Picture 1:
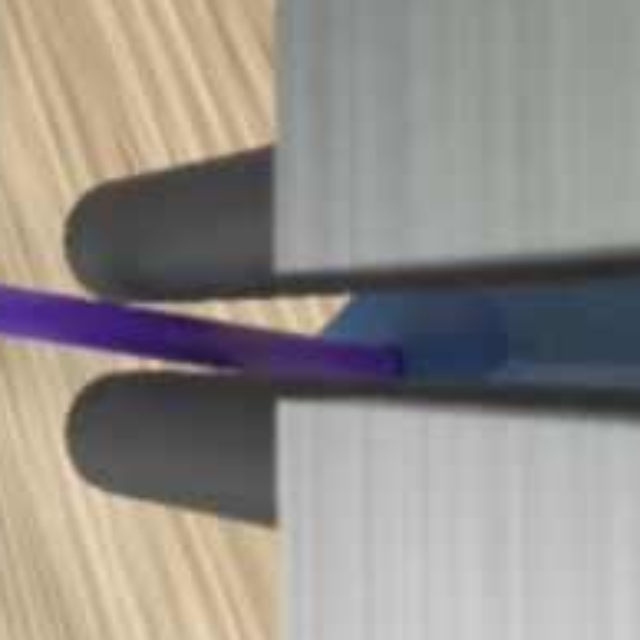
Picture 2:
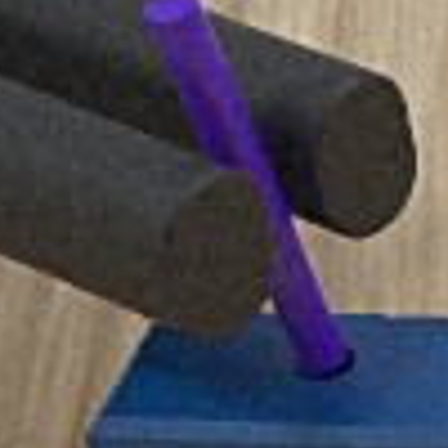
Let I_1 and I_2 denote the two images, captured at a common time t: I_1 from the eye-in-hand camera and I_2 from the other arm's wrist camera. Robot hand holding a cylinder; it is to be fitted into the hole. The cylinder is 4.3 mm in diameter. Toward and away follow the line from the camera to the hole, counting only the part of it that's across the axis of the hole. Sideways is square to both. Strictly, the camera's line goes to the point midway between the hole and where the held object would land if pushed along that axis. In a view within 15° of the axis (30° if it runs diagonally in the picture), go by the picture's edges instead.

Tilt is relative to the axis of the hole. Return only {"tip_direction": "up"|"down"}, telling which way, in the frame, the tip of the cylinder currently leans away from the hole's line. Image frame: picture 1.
{"tip_direction": "down"}
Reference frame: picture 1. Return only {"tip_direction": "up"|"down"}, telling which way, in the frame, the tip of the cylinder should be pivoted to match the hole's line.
{"tip_direction": "up"}
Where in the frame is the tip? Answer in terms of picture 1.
(382, 371)
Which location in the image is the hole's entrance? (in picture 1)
(387, 371)
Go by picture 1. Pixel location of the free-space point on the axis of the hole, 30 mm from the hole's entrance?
(68, 374)
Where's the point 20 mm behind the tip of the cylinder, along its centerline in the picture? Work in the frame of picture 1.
(176, 337)
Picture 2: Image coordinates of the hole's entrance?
(324, 362)
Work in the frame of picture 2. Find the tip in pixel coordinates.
(323, 357)
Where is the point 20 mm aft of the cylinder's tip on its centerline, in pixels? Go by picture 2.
(251, 192)
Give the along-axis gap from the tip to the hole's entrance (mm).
0.5
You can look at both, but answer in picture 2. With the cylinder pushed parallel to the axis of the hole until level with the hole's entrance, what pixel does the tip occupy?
(324, 362)
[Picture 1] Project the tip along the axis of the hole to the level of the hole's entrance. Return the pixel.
(387, 371)
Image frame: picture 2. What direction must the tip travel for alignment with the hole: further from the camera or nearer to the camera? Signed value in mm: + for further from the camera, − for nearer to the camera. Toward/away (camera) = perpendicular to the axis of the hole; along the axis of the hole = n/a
0.0
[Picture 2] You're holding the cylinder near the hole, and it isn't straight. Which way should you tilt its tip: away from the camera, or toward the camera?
toward
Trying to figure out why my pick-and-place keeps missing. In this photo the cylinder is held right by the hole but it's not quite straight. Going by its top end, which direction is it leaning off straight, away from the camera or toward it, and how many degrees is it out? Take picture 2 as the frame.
Toward the camera, 4.9°
